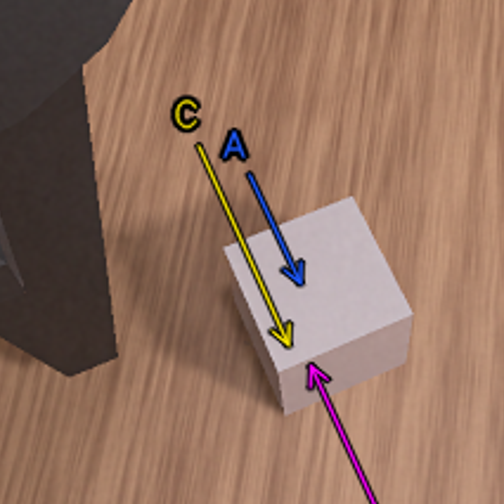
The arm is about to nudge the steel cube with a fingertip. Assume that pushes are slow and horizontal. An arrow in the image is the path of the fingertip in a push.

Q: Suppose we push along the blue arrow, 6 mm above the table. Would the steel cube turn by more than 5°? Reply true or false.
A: false
